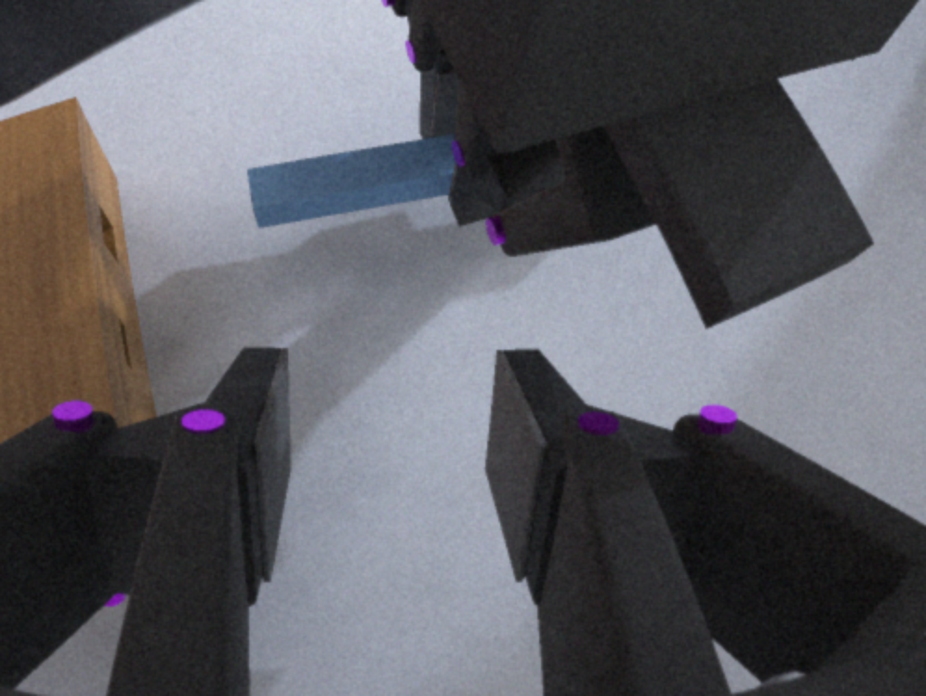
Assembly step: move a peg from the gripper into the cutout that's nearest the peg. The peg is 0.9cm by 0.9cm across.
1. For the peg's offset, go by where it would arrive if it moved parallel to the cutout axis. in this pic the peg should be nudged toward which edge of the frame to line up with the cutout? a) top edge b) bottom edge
a
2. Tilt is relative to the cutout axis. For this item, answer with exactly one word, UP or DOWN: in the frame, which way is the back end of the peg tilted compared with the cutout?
DOWN
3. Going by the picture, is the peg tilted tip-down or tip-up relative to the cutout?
tip-up
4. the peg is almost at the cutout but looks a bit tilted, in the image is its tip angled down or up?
its tip is angled up.
